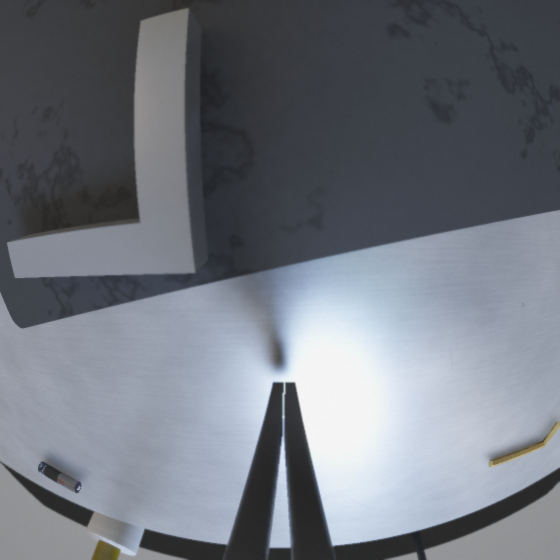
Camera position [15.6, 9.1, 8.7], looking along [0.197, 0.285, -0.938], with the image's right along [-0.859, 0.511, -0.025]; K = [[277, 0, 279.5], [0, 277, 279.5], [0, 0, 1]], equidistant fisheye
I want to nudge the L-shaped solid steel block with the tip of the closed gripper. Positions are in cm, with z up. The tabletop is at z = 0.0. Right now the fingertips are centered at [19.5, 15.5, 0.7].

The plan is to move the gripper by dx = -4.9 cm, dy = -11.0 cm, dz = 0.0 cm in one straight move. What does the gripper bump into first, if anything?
Nothing

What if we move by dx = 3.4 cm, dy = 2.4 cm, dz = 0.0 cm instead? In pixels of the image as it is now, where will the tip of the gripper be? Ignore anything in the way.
[246, 446]

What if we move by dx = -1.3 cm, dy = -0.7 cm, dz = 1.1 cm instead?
[306, 387]
